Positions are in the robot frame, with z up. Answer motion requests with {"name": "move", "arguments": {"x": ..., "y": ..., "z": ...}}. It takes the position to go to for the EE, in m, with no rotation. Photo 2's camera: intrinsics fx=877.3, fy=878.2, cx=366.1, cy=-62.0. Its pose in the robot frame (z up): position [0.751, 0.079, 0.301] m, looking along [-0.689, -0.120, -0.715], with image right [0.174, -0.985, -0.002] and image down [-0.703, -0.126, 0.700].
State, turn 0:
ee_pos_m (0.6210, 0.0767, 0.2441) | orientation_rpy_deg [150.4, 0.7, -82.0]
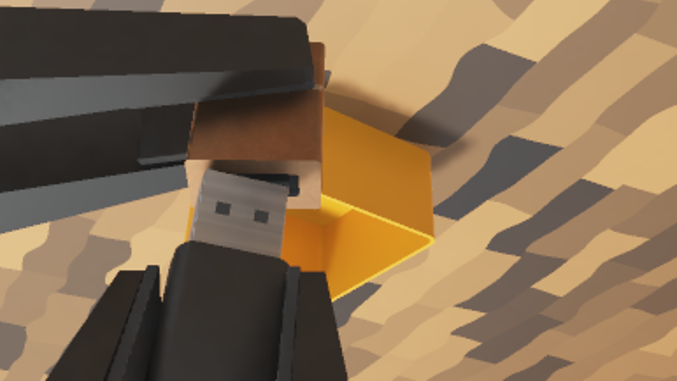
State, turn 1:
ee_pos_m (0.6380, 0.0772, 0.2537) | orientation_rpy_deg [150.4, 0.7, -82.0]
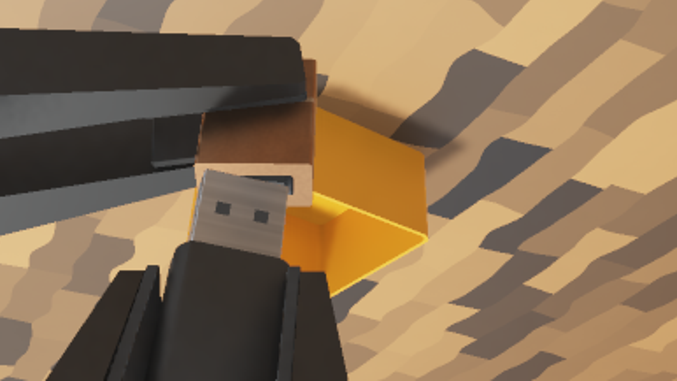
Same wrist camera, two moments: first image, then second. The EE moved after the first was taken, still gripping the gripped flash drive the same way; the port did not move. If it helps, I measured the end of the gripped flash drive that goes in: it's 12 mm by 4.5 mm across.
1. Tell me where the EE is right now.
(0.6380, 0.0772, 0.2537)
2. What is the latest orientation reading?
[150.4, 0.7, -82.0]
